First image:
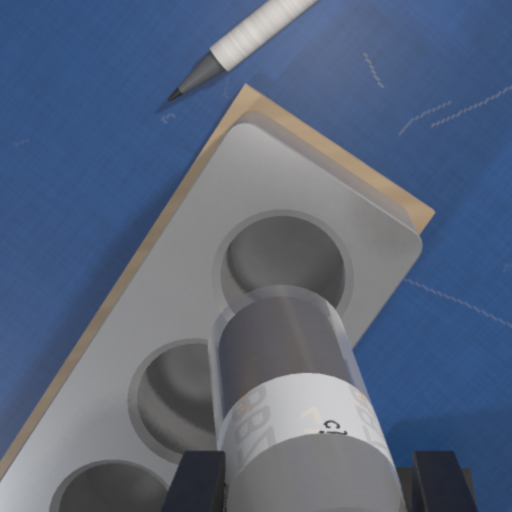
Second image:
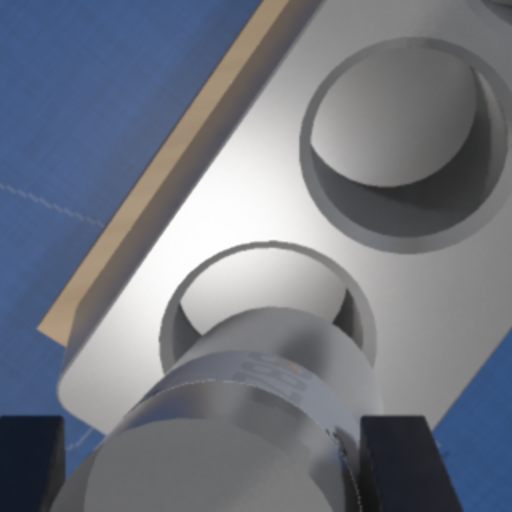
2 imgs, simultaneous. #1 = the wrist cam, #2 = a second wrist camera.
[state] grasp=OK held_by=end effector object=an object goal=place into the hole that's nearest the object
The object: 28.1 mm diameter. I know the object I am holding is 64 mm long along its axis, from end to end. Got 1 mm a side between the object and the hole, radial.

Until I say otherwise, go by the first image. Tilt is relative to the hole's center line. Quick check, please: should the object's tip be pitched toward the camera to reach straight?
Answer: No
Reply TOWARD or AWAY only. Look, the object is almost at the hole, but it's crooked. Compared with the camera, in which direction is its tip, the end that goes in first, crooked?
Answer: TOWARD
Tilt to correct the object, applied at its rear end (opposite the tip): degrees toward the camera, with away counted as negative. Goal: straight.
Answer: 11°
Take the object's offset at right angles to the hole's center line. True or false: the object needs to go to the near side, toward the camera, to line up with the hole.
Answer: True
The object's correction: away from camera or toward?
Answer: Toward the camera.
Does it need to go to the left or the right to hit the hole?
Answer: left
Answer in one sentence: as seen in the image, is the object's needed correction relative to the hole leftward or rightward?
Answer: Its needed correction is leftward.
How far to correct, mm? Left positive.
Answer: 0.6 mm
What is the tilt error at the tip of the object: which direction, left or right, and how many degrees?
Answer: Left, 11°
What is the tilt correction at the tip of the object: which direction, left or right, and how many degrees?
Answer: Right, 11°
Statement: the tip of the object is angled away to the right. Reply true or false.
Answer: false
